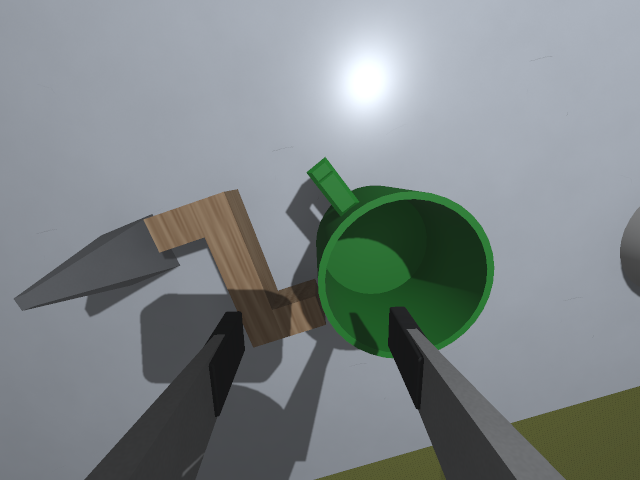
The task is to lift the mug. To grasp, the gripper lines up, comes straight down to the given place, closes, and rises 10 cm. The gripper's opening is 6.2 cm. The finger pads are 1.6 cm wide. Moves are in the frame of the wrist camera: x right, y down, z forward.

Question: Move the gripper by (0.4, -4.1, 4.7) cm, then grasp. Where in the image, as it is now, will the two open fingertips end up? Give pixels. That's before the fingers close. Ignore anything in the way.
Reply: (272, 235) and (375, 233)

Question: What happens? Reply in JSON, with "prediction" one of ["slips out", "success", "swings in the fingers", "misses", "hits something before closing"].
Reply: {"prediction": "success"}

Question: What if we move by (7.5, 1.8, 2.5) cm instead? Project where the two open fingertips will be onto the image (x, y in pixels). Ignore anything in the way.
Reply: (401, 350) and (520, 346)

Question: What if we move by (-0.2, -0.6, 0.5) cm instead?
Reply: (242, 314) and (381, 310)
